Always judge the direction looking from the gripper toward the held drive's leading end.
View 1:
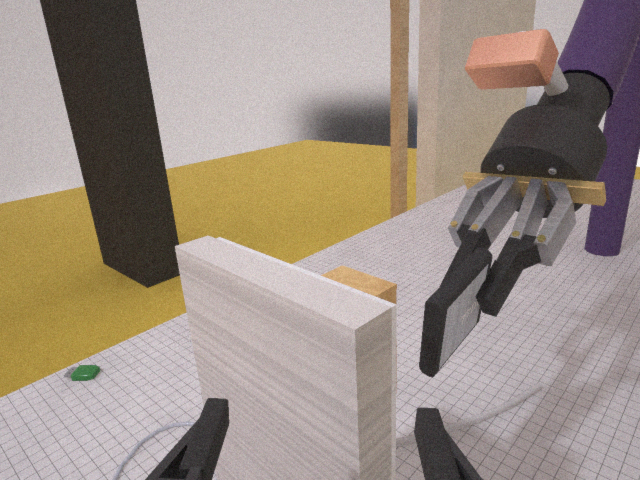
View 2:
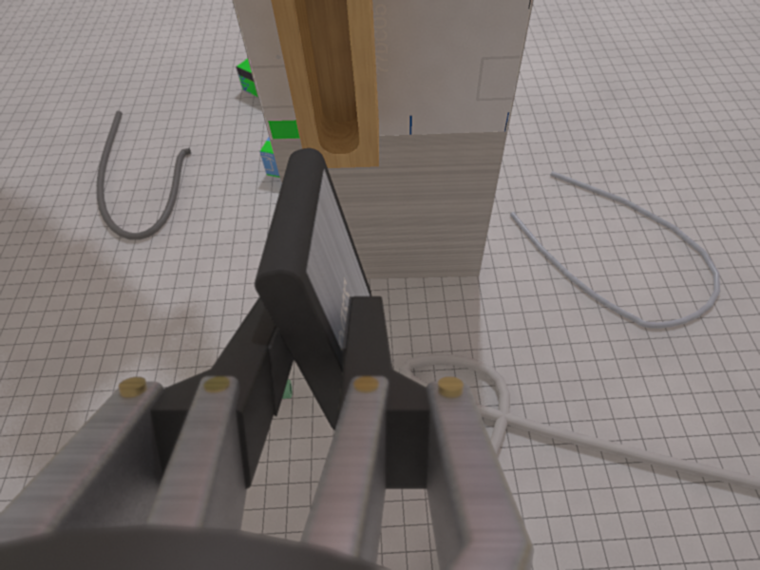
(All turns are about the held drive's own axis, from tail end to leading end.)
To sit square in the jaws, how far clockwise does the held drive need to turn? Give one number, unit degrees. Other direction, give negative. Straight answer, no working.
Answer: +14
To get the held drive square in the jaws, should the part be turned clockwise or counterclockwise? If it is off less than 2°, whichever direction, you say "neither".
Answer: clockwise
